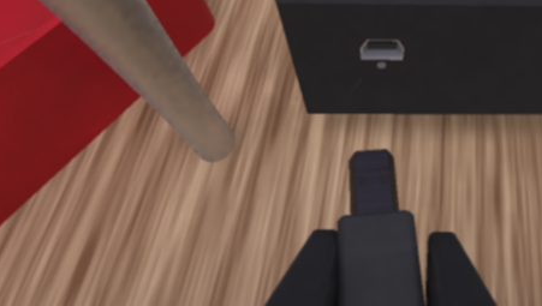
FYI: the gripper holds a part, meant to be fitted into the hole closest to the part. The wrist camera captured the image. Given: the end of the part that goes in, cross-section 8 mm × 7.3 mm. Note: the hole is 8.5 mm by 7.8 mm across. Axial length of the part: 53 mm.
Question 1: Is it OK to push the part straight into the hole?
No. Swing the part's back end 4 degrees to the left and 12 degrees away from the viewer, pivoting on its leading end. Move the part 2.1 mm to the right and 4.4 mm away from the viewer. Then push it straight in.
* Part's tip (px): x=371, y=159
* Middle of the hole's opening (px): x=382, y=50
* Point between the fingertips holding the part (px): x=383, y=262
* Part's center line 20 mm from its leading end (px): x=379, y=283
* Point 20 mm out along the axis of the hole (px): x=382, y=141
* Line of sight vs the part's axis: 61 degrees
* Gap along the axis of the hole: 24.7 mm
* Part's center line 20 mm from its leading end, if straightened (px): x=370, y=289
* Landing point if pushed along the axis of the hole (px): x=372, y=39
